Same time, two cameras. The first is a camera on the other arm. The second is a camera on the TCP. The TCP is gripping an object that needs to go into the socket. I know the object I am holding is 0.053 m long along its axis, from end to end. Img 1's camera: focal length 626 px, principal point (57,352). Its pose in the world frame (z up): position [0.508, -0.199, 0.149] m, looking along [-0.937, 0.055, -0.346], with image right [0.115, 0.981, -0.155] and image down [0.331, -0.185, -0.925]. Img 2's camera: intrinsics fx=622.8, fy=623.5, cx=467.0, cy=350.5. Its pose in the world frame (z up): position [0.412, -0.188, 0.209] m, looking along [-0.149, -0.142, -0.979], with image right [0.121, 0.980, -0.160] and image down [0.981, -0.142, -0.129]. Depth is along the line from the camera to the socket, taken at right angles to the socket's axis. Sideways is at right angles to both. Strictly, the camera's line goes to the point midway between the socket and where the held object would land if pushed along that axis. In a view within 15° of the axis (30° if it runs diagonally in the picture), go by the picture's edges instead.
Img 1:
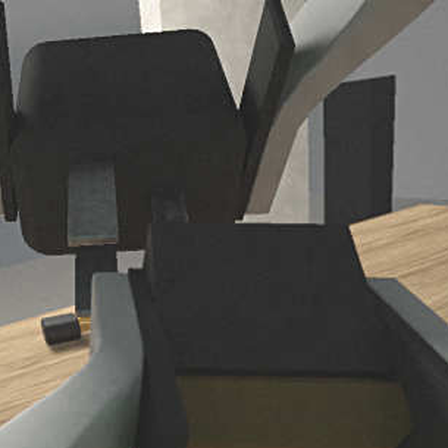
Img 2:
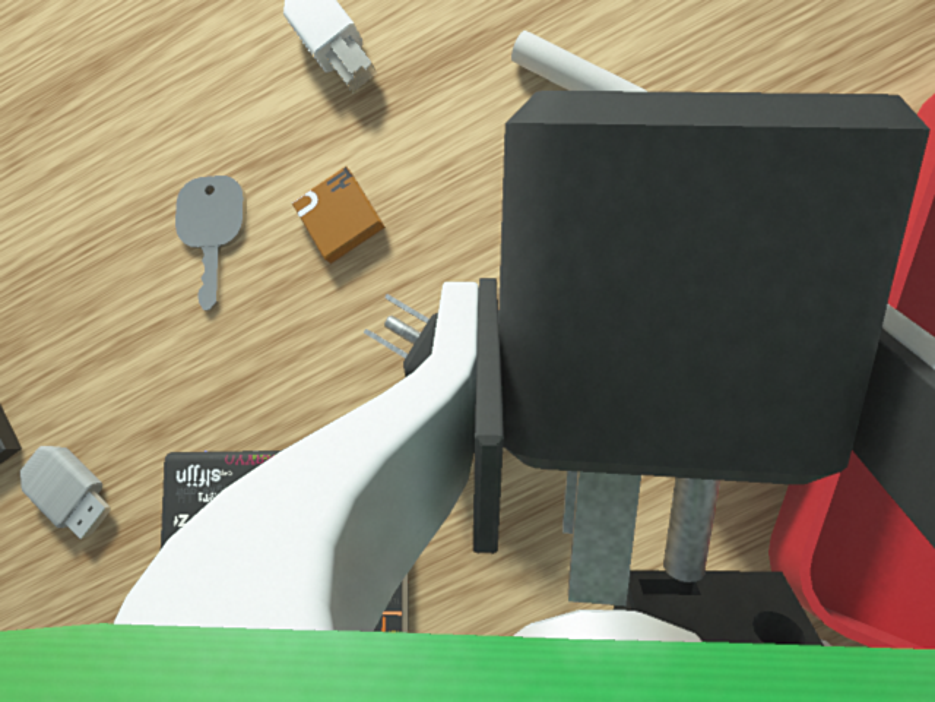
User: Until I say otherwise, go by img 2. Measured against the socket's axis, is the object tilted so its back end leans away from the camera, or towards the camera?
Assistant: Away
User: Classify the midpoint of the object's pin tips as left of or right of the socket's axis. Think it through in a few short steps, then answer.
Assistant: Tip at (633,568), socket at (728,631)
Gap along the axis ≈ 4.2 mm
Pushed straight in, it lands at (628,592)
Its miss has a component of 107.0 px left
Scale that way ≈ 9.06 px/mm
Offset = 107.0 / 9.06 = 11.8 mm
Final answer: Left
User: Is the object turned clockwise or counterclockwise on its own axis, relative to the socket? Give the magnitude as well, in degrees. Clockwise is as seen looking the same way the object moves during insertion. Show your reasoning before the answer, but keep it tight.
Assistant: Across its tip, its midline runs from (565,563) to (702,573)
Matched to the socket, that would run from (566,567) to (700,568)
So it's rolled about 6° clockwise
Final answer: Clockwise, 6°
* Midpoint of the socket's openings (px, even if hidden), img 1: (228,277)
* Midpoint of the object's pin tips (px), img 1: (134,278)
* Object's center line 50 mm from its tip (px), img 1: (118,101)
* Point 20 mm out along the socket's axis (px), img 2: (770,500)
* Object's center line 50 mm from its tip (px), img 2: (687,131)
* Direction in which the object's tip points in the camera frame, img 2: [-0.02, 0.94, 0.33]
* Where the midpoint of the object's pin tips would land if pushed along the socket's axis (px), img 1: (136,303)
